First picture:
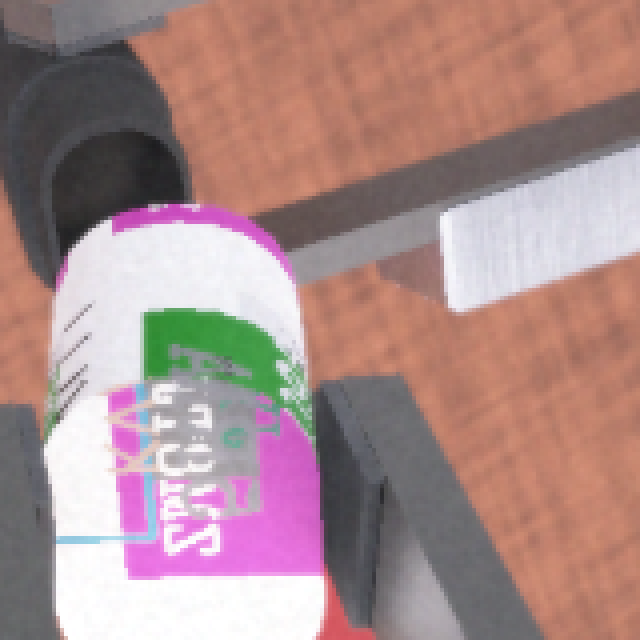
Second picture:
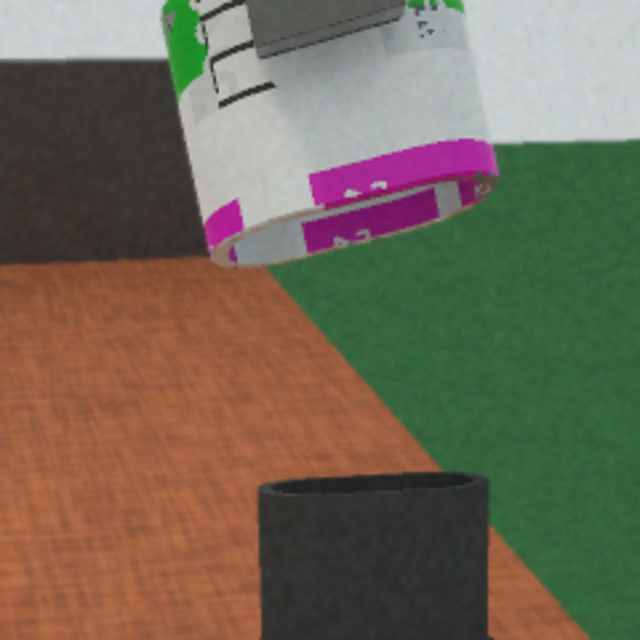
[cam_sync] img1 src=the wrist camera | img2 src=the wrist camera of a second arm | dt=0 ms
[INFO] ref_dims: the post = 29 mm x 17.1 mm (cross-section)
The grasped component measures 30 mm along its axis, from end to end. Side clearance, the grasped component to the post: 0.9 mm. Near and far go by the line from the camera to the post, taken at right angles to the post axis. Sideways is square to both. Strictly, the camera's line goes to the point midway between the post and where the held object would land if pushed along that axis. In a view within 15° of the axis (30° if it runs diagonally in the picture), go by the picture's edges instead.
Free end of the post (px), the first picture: x=124, y=236
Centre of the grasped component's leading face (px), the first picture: x=178, y=356
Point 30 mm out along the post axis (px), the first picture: x=171, y=330
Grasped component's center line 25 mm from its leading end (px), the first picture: x=181, y=510
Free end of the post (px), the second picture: x=371, y=483
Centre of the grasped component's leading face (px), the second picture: x=351, y=224
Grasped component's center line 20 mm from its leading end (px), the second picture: x=317, y=62
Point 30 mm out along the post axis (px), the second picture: x=368, y=238
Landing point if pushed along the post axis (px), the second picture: x=354, y=484
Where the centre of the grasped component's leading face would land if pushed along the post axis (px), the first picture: x=127, y=253

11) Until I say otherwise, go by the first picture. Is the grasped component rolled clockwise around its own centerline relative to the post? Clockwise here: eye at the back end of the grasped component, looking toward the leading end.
Yes

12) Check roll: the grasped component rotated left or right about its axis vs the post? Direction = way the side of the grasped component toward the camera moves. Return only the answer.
Right

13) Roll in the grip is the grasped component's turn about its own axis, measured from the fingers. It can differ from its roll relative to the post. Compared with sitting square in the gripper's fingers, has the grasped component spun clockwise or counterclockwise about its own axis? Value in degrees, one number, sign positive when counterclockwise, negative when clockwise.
4.9

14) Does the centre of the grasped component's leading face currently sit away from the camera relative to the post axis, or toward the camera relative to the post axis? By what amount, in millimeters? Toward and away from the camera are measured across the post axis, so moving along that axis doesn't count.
Away, 2.0 mm

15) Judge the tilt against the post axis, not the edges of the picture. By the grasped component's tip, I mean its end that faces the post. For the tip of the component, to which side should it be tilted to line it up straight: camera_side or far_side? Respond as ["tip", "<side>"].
["tip", "far_side"]

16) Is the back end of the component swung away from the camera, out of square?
Yes

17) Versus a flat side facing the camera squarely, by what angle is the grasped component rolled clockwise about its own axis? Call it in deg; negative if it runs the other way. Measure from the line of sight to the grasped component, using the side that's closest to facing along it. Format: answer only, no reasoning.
-2.7

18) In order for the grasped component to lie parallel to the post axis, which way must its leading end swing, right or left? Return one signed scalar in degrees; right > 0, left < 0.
-13.2

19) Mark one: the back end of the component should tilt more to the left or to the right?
right
